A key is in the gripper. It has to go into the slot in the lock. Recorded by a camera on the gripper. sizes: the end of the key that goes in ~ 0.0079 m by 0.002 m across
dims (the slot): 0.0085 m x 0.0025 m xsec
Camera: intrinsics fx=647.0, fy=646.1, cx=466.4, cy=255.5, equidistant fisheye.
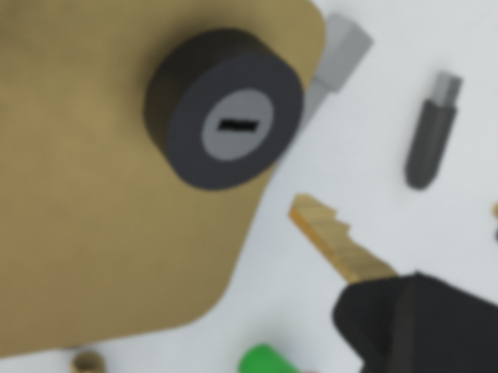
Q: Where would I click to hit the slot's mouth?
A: (238, 125)

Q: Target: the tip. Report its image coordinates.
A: (299, 198)

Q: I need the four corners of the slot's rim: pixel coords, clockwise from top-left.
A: (220, 117), (260, 120), (255, 132), (215, 130)

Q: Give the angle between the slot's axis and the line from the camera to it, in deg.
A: 43

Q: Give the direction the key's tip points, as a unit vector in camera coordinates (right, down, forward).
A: [-0.67, -0.62, 0.42]

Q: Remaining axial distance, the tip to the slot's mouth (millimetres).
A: 22 mm

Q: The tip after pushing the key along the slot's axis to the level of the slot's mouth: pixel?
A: (234, 128)

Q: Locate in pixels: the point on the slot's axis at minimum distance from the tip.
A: (304, 195)

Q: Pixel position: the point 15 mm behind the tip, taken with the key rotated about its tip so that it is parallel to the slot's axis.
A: (357, 259)

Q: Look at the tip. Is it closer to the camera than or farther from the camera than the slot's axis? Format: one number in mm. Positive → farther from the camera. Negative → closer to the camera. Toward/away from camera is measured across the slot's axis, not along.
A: 0

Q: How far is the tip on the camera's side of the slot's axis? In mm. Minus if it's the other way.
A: 0

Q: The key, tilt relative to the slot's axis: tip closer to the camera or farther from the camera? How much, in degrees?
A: 0°

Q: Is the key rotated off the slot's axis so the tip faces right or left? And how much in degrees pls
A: 0°

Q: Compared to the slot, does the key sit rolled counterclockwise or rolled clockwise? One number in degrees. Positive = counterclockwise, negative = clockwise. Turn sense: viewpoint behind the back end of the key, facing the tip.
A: 0

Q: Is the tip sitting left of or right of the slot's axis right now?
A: left

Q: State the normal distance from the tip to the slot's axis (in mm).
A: 1
